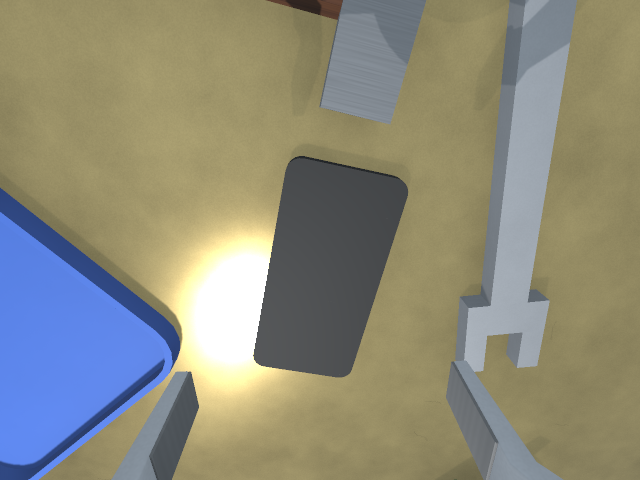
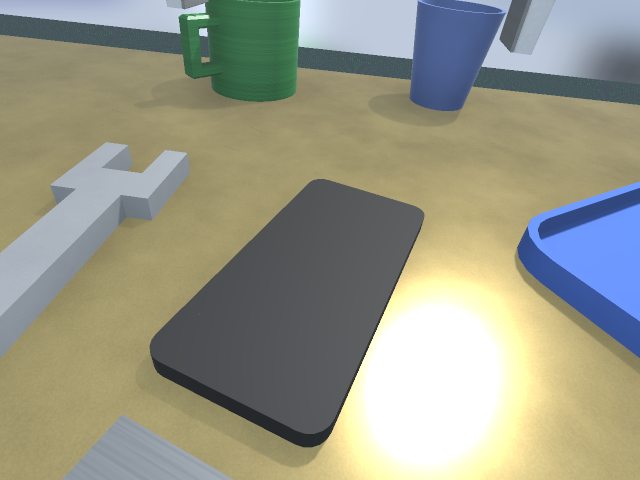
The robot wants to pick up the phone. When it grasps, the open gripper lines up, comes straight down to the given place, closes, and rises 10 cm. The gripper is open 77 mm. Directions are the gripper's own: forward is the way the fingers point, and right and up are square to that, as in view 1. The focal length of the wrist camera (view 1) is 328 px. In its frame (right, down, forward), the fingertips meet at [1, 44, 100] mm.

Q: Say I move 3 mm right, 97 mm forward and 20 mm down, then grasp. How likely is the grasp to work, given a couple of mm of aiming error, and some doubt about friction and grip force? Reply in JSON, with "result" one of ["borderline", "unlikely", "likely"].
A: {"result": "borderline"}

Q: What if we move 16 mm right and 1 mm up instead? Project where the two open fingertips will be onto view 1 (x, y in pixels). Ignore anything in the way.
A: [247, 384] and [500, 374]

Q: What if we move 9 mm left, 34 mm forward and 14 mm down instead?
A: [206, 350] and [390, 343]
